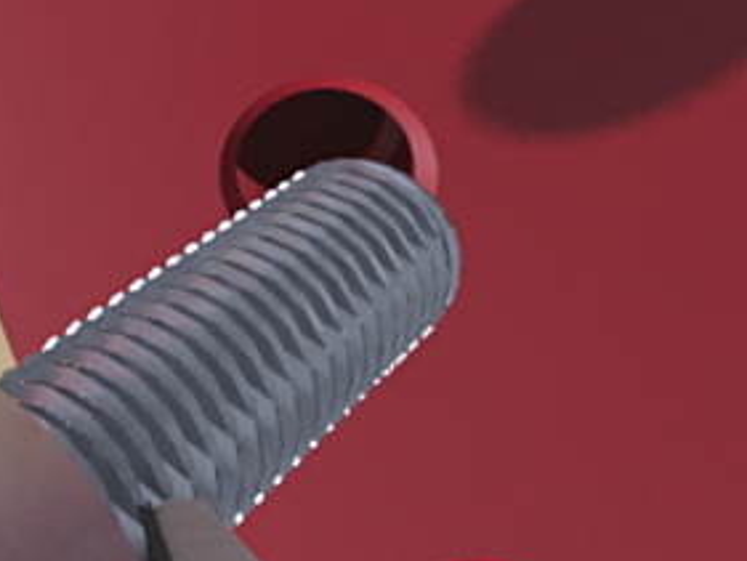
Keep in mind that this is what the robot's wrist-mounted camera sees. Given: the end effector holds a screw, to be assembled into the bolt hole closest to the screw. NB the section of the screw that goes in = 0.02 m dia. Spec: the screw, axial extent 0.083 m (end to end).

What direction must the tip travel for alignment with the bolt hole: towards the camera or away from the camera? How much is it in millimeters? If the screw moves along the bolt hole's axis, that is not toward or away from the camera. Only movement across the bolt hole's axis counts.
towards, 2.4 mm
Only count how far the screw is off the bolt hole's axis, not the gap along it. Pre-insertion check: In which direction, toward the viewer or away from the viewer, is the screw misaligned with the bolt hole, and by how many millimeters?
Away from the viewer, 2.4 mm
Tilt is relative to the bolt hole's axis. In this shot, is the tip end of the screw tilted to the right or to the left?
It's tilted to the right.
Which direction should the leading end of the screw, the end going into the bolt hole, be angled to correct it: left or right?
left
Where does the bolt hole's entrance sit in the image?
(326, 176)
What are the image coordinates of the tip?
(369, 244)
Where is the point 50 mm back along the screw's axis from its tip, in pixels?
(100, 465)
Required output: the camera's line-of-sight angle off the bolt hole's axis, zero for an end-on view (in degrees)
18.9°
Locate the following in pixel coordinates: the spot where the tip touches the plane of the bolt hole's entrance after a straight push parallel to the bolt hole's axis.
(351, 190)
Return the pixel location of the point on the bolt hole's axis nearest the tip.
(340, 228)
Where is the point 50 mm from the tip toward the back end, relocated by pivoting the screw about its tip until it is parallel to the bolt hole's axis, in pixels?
(457, 512)
